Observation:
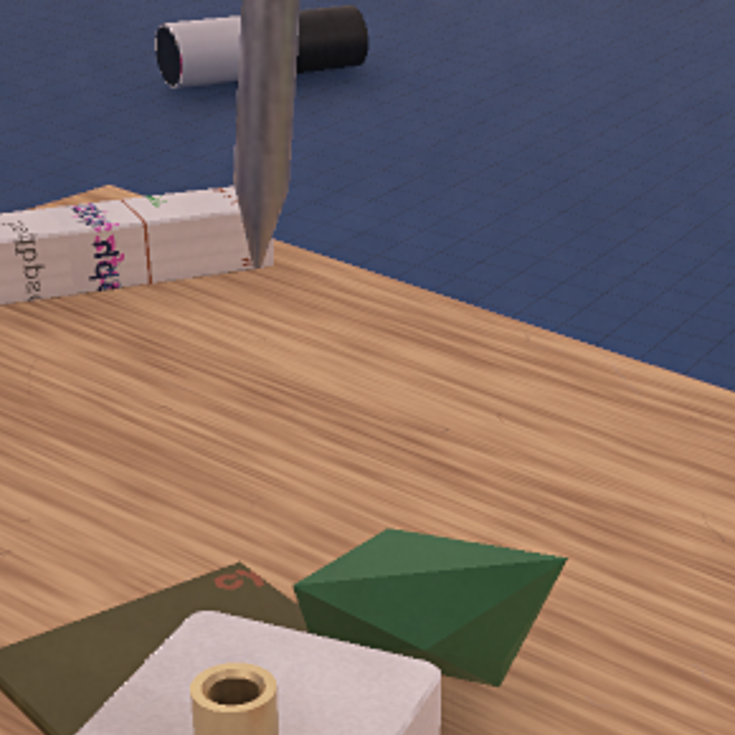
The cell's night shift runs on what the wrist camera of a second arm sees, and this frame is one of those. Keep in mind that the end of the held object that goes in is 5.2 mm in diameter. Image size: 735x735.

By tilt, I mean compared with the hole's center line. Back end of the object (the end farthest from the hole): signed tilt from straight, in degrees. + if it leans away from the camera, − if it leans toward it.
7.3°
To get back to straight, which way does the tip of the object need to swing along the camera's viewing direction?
Away from the camera
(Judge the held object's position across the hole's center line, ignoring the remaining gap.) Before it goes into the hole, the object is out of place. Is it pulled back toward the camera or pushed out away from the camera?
Pushed out
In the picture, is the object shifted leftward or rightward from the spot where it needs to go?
It's shifted rightward.
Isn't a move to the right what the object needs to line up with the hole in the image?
No
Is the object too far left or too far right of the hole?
right
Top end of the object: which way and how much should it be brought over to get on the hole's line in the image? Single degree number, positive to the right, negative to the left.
-5.9°
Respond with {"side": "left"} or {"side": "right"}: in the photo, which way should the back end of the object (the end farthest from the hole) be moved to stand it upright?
{"side": "left"}
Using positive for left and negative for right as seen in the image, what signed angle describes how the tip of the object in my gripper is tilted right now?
5.9°
